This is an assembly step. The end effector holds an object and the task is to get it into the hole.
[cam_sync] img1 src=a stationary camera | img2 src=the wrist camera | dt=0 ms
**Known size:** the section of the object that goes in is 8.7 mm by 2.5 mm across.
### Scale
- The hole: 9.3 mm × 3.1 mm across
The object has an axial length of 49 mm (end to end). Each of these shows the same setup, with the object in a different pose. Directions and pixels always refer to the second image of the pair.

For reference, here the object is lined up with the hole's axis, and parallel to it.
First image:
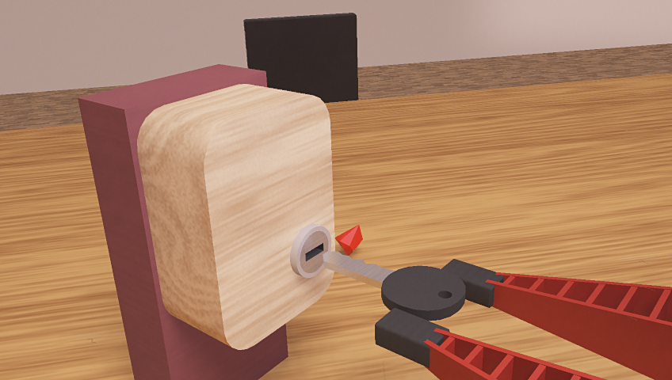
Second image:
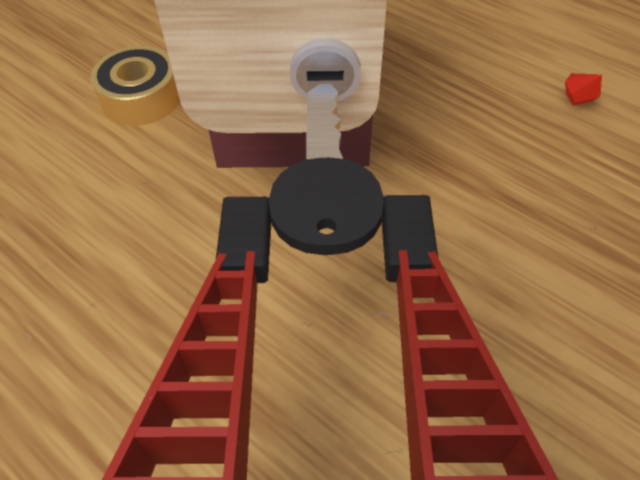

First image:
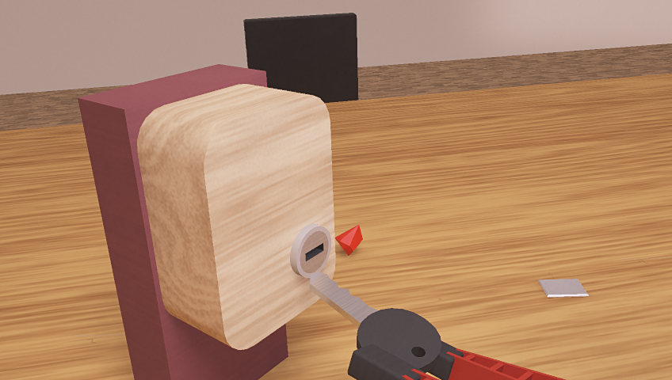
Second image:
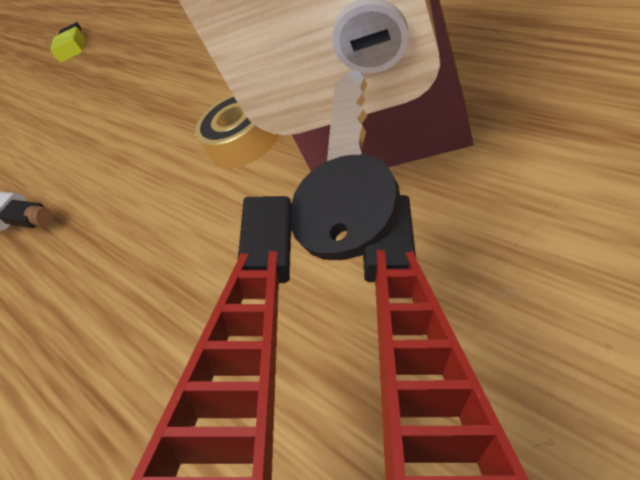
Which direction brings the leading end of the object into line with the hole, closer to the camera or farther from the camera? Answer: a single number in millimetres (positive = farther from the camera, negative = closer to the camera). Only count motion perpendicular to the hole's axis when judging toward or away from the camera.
-6.5
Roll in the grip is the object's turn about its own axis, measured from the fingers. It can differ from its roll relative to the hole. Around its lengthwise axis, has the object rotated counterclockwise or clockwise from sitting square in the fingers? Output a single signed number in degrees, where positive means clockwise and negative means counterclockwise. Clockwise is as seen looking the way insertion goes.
-23
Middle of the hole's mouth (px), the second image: [370, 40]
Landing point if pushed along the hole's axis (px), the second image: [354, 65]

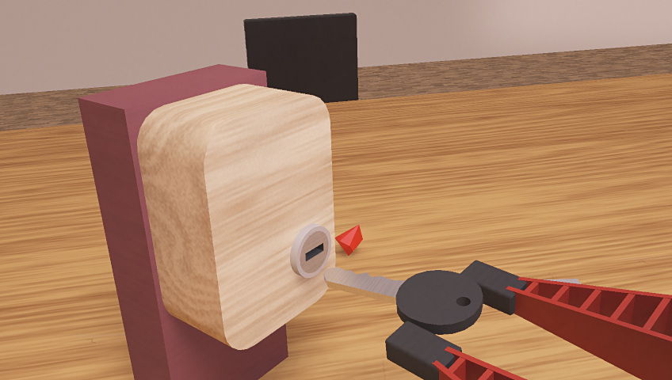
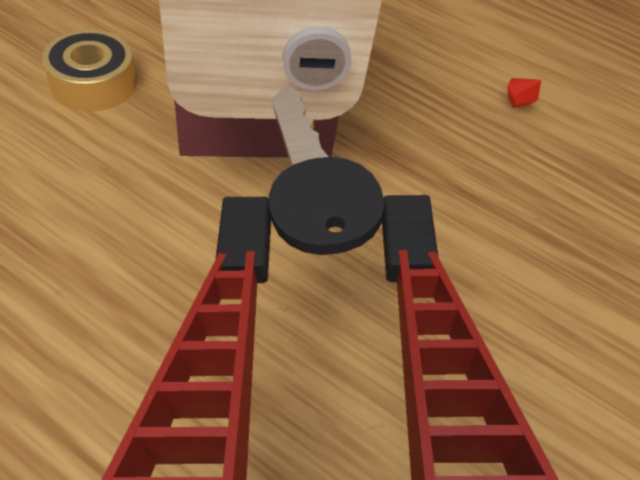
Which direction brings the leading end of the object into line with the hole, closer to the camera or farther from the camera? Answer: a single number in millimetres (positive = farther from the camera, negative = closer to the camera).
1.6
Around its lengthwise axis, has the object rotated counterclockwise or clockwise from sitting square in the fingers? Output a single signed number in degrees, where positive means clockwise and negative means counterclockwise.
0
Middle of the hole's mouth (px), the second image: [317, 63]
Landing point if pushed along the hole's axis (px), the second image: [283, 61]

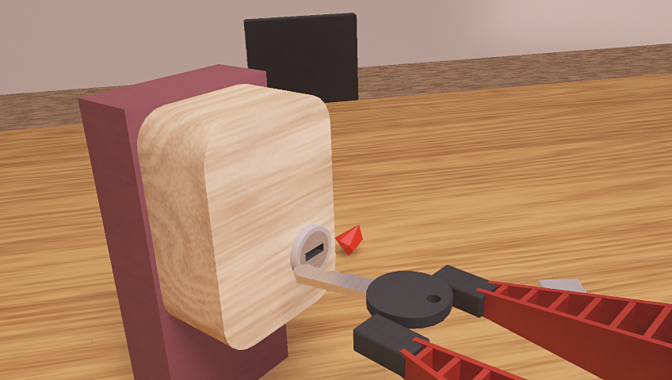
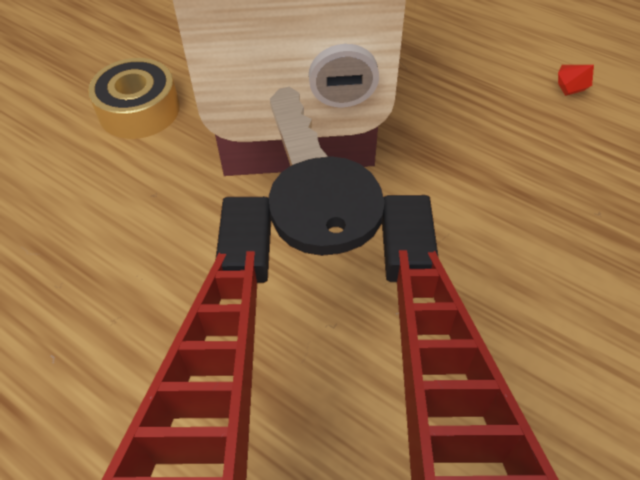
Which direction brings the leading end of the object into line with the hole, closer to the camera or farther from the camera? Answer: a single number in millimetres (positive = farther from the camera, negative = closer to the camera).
3.5
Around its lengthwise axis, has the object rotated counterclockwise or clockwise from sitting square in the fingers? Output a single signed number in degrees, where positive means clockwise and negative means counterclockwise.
0
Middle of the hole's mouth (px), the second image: [344, 80]
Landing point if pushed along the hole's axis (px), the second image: [283, 76]

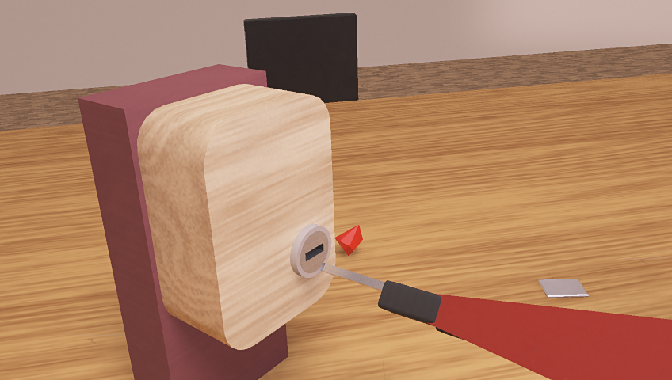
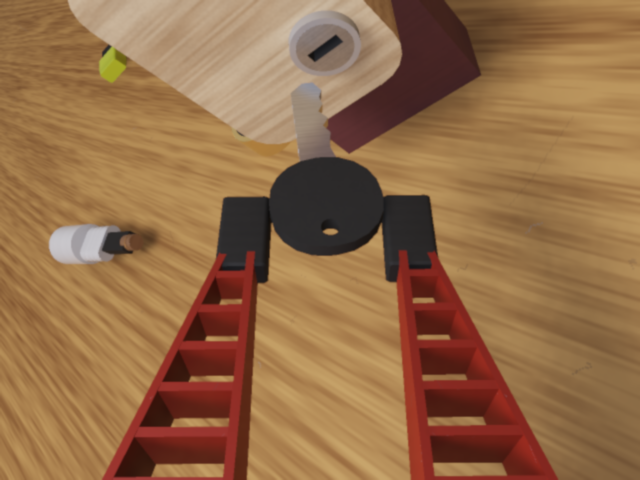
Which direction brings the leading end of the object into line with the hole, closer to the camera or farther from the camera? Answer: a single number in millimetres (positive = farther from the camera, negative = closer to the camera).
-3.5
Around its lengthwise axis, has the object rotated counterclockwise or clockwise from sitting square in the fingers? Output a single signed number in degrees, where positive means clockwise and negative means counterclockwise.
0
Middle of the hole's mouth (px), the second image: [325, 48]
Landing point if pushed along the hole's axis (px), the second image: [305, 62]

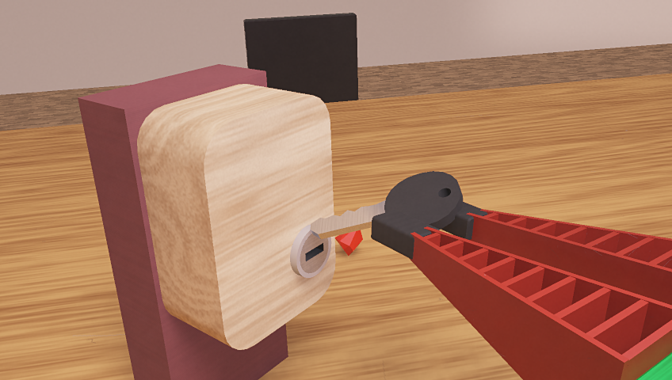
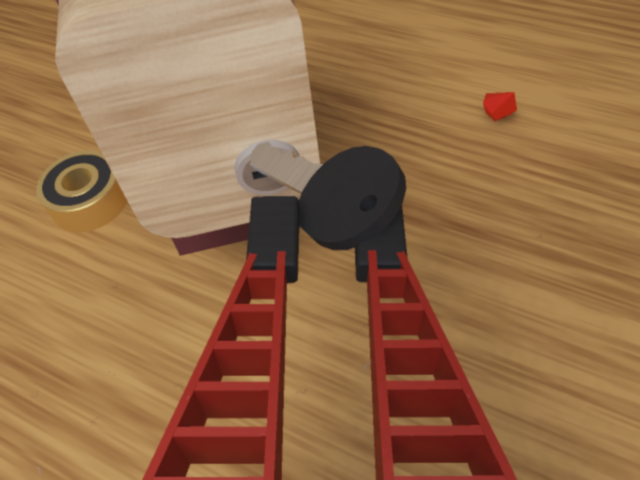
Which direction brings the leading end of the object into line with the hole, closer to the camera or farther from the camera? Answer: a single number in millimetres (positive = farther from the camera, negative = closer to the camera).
9.6
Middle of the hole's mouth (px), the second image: [269, 172]
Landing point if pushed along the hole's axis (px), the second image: [257, 148]
